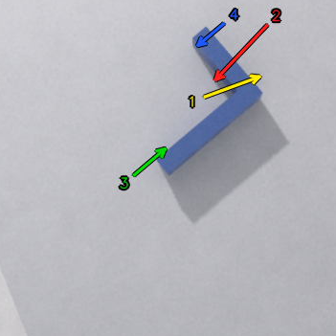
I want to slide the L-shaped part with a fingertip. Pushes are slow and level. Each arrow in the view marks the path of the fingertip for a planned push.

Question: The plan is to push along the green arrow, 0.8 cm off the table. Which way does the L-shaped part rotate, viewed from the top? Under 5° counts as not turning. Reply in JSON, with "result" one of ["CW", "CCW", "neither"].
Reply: {"result": "neither"}
